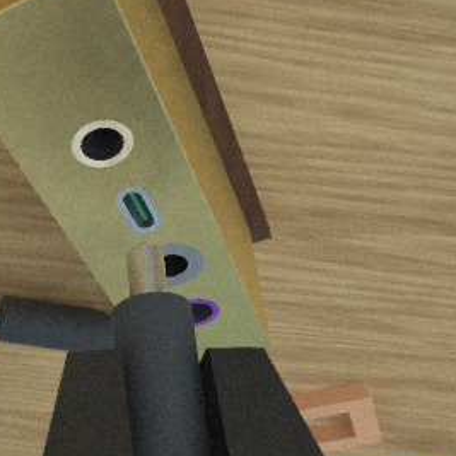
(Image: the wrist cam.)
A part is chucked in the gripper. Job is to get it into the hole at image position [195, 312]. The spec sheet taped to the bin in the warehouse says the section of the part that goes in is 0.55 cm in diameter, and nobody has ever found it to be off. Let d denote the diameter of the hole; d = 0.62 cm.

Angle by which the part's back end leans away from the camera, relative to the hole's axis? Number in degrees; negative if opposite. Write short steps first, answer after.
If it were straight, the part would be seen about 50° from end-on
It's seen about 56° from end-on
Its back end leans 56 - 50 = 6° farther from the camera, so its tip points closer to the camera
Answer: 6
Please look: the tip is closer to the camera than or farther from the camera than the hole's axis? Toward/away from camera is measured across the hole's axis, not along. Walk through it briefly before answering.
Tip at (144, 249), hole at (195, 312)
Gap along the axis ≈ 7.4 mm
Pushed straight in, it lands at (140, 213)
Its miss has a component of 105.6 px closer to the camera
Scale that way ≈ 3.67 px/mm
Offset = 105.6 / 3.67 = 28.8 mm
Answer: closer
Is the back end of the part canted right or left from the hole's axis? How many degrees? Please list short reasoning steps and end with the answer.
Tip at (144, 249)
30 mm back along its center line: (163, 433)
If it were straight, that would be at (160, 424)
The difference has a component of 1.8 px right
At about 7.69 px/mm, that's 1.8 / 7.69 = 0.2 mm
Its back end leans asin(0.2 / 30) = 0° that way
Answer: 0°
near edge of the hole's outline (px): (194, 303)
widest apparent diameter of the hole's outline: 35 px
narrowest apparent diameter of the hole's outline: 19 px
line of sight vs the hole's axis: 55°
